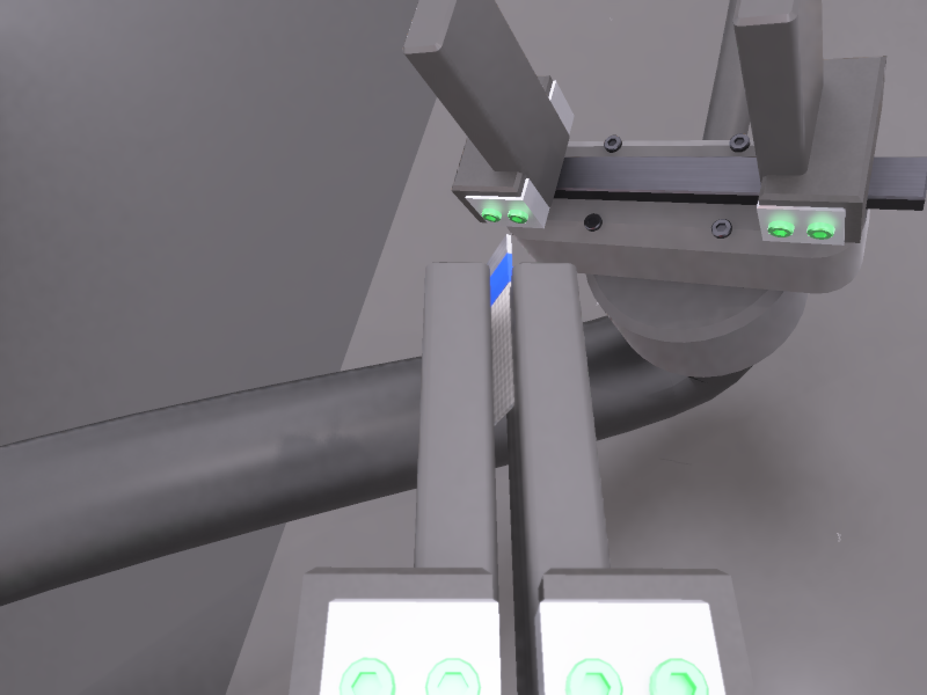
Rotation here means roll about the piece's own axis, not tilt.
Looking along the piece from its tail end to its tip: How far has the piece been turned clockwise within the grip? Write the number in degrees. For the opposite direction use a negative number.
22
